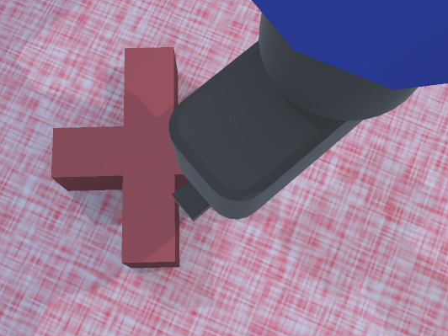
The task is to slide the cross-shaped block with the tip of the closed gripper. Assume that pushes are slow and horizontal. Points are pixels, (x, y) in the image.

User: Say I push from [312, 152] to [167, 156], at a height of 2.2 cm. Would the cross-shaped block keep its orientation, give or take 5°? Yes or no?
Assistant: Yes
